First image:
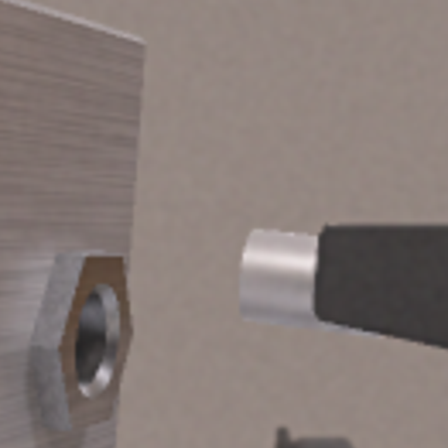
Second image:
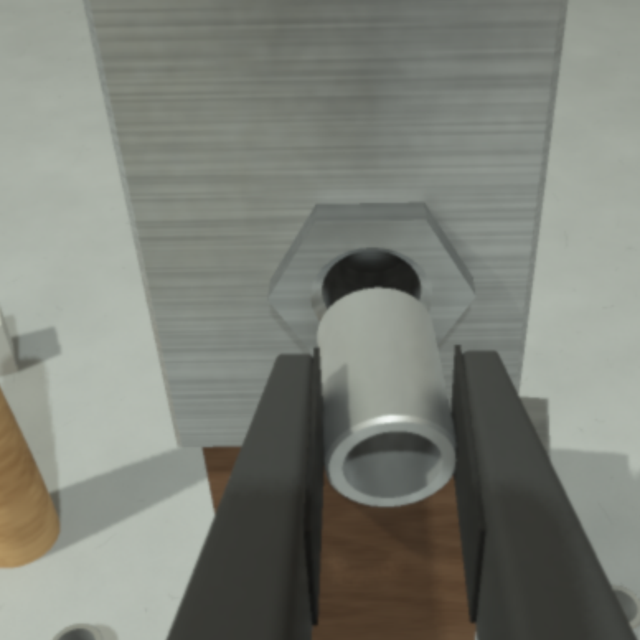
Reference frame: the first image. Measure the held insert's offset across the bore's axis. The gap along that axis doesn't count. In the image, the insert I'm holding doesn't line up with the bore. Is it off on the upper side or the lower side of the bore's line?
upper
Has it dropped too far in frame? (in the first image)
No
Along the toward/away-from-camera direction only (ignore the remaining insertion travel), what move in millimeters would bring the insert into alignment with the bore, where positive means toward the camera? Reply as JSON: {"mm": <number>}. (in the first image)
{"mm": -0.8}
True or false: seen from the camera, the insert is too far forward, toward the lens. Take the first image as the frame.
True
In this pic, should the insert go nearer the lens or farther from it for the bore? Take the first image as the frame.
Farther
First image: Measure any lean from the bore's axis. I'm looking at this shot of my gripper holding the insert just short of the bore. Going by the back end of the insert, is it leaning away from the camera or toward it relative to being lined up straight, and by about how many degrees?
Away from the camera, 4°
